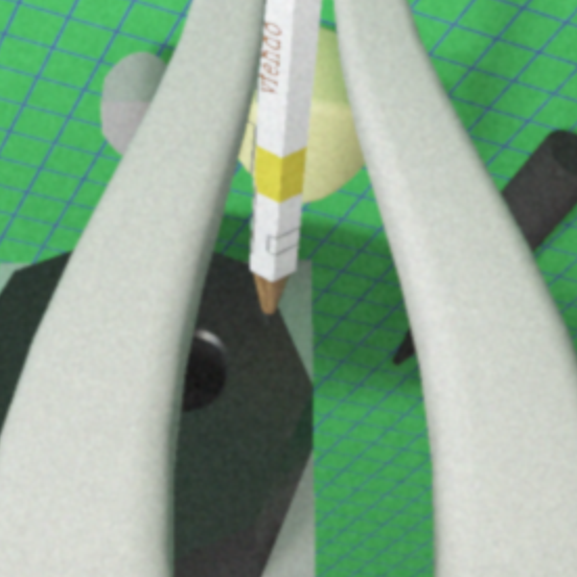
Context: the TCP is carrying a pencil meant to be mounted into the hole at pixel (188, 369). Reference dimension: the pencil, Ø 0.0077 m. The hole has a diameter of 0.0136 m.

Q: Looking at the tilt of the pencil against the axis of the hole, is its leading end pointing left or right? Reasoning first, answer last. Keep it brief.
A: Leading end at (268, 322)
50 mm back along its center line: (282, 127)
If it were straight, that would be at (260, 127)
The difference has a component of 22.1 px right
At about 7.55 px/mm, that's 22.1 / 7.55 = 2.9 mm
Its back end leans asin(2.9 / 50) = 3° that way, so its leading end points left
Answer: Left
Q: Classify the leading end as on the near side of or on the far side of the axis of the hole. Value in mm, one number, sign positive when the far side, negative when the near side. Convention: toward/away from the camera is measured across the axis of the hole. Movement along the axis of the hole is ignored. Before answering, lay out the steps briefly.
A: Leading end at (268, 322), hole at (188, 369)
Gap along the axis ≈ 28.0 mm
Pushed straight in, it lands at (271, 405)
Its miss has a component of 46.2 px to the near side
Scale that way ≈ 5.45 px/mm
Offset = 46.2 / 5.45 = 8.5 mm
Answer: -8.5
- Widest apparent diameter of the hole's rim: 78 px
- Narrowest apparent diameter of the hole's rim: 71 px
